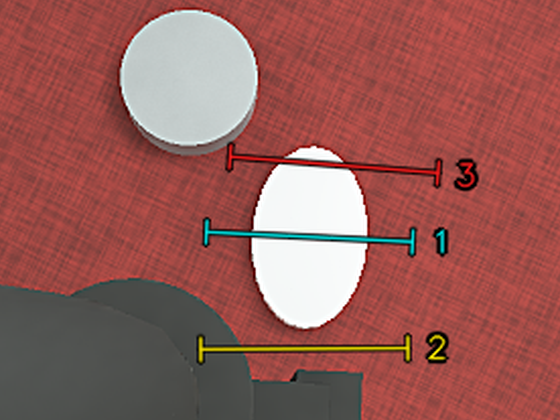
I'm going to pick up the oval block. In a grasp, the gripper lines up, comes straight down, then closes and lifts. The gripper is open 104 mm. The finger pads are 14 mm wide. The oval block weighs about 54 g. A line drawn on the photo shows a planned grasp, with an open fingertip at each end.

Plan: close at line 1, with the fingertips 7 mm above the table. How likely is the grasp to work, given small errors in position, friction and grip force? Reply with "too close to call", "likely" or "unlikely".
likely
